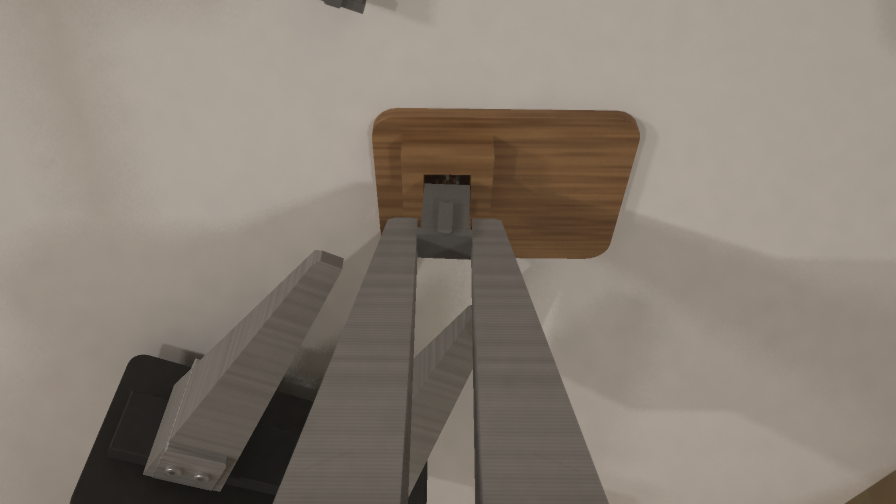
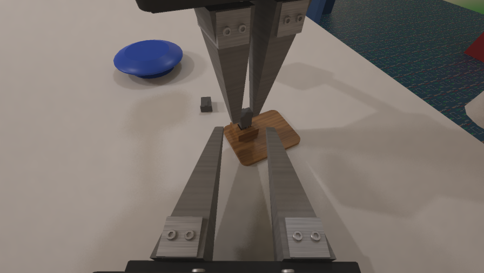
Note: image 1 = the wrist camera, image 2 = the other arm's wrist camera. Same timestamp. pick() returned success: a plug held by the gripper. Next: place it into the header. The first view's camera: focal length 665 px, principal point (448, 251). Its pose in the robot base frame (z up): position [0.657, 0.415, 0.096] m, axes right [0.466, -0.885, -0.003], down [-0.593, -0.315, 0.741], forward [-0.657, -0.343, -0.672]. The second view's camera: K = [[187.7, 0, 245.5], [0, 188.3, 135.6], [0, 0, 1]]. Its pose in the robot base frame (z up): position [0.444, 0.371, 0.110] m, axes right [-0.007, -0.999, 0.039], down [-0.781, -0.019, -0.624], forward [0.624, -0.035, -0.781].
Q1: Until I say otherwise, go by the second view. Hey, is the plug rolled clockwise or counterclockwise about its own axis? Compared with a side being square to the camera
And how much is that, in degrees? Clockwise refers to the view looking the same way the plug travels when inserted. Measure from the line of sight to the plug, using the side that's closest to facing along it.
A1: Can't tell exactly from this view: probably between 14° counterclockwise and 43° counterclockwise. I'd look again from closer, or from another side.

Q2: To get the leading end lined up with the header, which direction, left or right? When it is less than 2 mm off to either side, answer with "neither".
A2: neither

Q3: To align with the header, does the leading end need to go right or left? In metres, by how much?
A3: 0.0001 m left

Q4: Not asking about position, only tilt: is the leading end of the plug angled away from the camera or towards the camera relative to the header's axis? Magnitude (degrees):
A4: 3° away

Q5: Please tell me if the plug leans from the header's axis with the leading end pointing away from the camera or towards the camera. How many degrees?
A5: 3° away
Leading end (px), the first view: (447, 194)
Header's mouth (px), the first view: (447, 187)
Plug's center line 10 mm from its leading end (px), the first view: (445, 226)
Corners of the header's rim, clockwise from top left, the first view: (423, 174), (471, 174), (470, 200), (423, 200)
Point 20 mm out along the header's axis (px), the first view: (446, 250)
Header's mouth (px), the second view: (244, 125)
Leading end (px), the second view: (244, 124)
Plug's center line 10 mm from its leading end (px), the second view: (244, 116)
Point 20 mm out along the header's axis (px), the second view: (245, 109)
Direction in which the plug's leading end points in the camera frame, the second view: [-0.03, 0.58, 0.81]
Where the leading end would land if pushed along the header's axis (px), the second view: (244, 125)
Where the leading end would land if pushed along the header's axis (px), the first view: (447, 188)
